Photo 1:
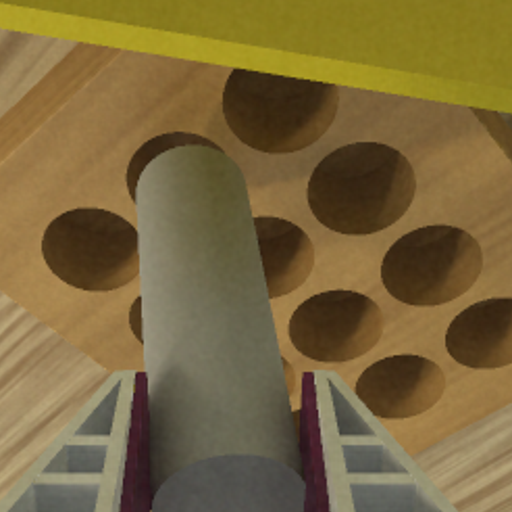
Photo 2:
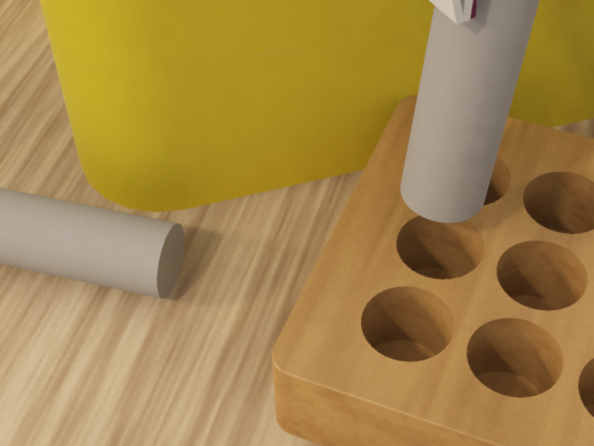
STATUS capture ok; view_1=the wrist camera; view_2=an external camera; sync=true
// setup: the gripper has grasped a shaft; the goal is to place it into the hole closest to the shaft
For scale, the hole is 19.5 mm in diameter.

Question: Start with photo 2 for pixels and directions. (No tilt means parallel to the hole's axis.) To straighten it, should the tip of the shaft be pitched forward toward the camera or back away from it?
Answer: The tip should be pitched back away from the camera.
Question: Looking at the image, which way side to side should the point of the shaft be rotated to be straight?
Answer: Right
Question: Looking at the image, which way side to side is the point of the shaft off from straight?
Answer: Left
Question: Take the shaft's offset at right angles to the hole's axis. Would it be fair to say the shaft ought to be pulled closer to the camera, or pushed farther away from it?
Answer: pulled
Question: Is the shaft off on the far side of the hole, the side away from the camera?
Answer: Yes
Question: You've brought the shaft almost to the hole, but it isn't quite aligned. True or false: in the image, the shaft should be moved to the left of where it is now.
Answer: False
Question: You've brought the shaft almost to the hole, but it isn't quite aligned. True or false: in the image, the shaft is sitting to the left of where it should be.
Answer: True
